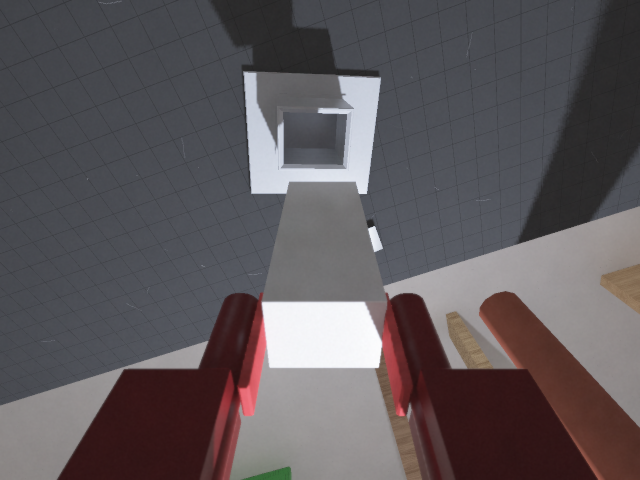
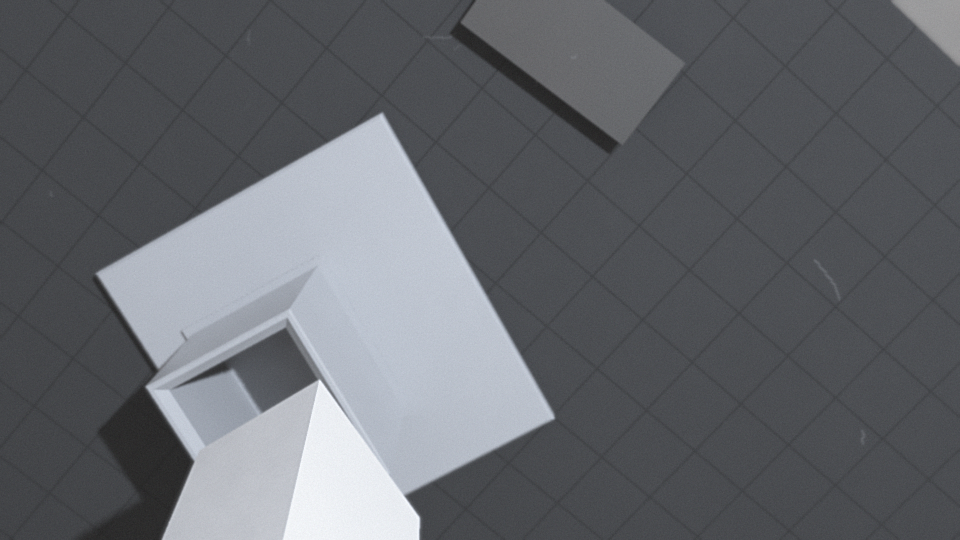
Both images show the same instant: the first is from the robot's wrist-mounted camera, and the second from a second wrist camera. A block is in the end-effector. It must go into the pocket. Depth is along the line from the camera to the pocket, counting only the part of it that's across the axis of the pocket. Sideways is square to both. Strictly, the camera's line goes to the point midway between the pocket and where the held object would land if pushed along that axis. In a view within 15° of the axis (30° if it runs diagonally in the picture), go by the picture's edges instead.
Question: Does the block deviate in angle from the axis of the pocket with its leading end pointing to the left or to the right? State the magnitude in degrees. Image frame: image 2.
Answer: Left, 5°

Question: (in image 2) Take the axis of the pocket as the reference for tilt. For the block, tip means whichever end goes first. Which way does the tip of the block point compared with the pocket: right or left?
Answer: Left

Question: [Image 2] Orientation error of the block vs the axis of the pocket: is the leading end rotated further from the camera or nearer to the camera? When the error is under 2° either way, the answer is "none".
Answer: Nearer

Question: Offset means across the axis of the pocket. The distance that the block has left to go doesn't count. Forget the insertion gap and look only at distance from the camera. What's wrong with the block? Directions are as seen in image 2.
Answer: Too close to the camera.

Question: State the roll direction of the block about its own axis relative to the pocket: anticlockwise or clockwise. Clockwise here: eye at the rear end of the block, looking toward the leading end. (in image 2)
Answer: Anticlockwise

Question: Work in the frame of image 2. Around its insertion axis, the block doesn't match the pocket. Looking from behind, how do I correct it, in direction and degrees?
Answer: Clockwise by 3°
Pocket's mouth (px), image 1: [314, 140]
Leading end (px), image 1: [322, 205]
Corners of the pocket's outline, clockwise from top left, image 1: [283, 112], [347, 114], [343, 165], [283, 165]
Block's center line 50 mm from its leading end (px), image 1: [323, 265]
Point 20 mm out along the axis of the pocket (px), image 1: [318, 149]
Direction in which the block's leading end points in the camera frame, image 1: [0.00, -0.50, 0.86]
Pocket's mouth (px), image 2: [268, 431]
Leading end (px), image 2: [311, 484]
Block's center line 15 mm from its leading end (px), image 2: [301, 531]
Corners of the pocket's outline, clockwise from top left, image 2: [166, 393], [283, 329], [369, 469], [254, 529]
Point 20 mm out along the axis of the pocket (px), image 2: [249, 470]
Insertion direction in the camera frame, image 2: [0.01, -0.23, 0.97]
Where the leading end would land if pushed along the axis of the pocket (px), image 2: [345, 389]
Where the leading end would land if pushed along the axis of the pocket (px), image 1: [314, 173]

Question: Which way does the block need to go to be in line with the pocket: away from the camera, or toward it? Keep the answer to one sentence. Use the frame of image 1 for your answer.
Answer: It needs to go toward the camera.

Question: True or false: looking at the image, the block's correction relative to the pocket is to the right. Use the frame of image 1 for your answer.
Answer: True

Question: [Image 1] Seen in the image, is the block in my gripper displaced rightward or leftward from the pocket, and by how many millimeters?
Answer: Leftward, 6 mm
